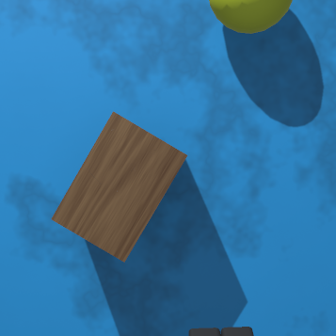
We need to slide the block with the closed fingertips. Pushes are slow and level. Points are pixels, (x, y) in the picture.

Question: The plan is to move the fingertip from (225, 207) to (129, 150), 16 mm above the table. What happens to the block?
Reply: It slides, and turns counterclockwise by about 25° (seen from above).
